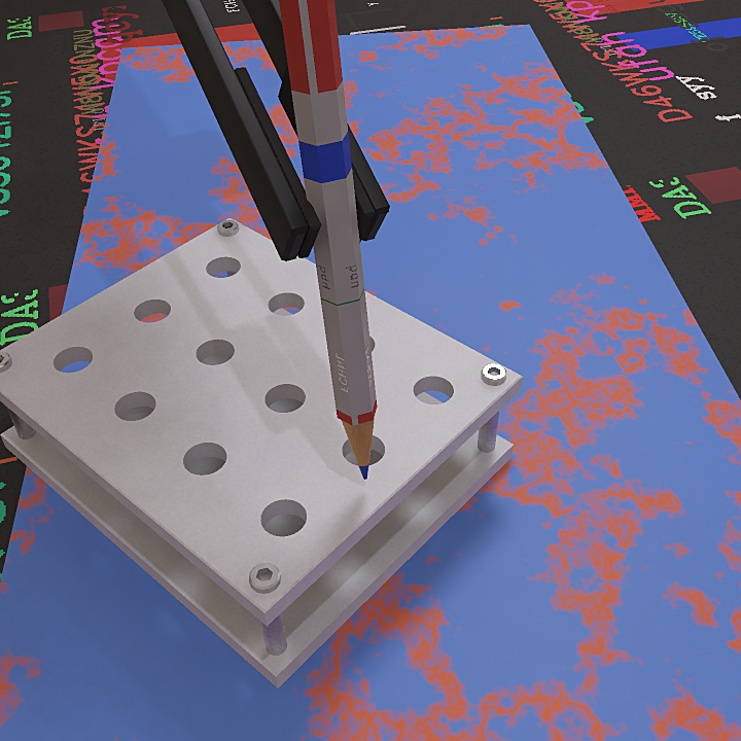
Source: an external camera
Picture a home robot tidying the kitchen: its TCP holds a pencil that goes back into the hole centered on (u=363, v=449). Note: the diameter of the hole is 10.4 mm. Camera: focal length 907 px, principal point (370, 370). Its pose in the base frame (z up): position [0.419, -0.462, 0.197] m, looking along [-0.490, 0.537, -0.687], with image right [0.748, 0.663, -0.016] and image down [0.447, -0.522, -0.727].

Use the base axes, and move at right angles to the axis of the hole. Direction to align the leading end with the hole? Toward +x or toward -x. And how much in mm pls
-x, 8.2 mm
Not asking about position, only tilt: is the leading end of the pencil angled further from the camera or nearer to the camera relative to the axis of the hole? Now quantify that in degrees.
nearer, 7°
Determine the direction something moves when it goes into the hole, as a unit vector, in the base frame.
[0.00, 0.00, -1.00]
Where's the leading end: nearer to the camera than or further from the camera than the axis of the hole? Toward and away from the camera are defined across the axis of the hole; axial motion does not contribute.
nearer
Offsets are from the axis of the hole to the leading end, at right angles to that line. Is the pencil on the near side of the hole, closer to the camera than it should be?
Yes
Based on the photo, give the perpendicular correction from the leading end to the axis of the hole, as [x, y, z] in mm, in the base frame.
[-8.2, 8.4, 0.0]
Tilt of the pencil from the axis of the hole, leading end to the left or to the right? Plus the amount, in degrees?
right, 4°
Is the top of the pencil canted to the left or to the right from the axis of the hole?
left
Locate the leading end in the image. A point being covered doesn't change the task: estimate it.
(365, 478)
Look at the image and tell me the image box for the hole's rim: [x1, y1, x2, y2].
[342, 433, 385, 466]
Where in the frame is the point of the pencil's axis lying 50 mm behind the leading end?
(342, 291)
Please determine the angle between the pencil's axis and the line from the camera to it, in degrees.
47°
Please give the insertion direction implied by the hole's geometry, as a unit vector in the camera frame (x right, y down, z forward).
[0.02, 0.73, 0.69]
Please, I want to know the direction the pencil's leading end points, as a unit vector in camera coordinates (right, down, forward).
[0.09, 0.80, 0.59]
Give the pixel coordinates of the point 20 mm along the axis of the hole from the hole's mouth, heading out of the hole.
(361, 390)
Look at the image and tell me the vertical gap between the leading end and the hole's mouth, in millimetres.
3.4 mm
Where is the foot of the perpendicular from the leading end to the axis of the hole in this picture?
(363, 440)
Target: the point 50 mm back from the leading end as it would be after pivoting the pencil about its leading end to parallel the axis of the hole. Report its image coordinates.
(360, 309)
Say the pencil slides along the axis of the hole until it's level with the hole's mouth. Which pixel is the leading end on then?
(365, 487)
